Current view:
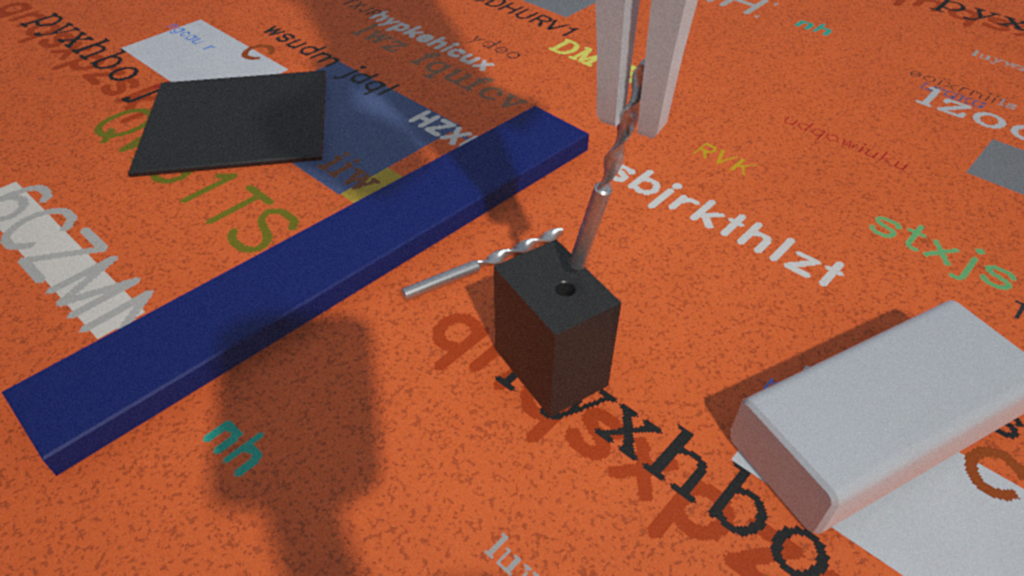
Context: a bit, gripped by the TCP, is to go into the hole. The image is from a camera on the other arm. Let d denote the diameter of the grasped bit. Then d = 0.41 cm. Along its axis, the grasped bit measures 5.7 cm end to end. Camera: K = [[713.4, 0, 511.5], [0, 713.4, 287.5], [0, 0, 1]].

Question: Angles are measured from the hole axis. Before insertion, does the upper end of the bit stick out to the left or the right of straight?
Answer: right

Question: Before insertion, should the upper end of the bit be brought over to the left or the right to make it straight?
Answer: left

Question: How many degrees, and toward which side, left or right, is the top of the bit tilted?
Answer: 10 degrees, right

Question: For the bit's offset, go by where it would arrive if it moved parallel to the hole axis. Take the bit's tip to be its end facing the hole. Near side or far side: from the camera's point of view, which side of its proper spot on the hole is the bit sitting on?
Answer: Far side

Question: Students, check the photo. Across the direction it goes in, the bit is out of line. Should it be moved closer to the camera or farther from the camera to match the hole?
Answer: Closer

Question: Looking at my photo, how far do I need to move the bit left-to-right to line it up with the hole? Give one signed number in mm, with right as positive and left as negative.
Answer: -2.1 mm

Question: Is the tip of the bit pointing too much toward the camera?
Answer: No

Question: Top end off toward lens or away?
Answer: toward

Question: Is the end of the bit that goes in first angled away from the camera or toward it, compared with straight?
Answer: away
